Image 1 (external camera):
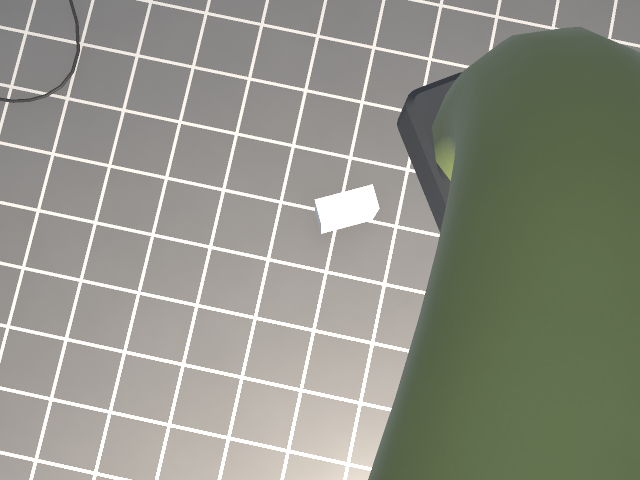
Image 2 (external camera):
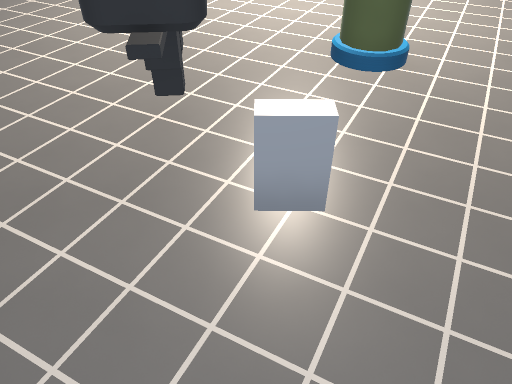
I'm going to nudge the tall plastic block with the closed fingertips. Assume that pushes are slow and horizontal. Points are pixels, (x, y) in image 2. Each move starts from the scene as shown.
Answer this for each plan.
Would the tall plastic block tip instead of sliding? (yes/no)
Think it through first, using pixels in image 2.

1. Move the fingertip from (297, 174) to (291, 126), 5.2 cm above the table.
Center of mass: (291, 158)
The push is 5.2 cm up, and the edge of the base is 1.0 cm past the center of mass.
Tipping takes table friction over about 0.2, and most tables have more.
Answer: yes

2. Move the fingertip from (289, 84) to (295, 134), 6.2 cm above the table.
Center of mass: (291, 158)
The push is 6.2 cm up, and the edge of the base is 1.0 cm past the center of mass.
Tipping takes table friction over about 0.2, and most tables have more.
Answer: yes
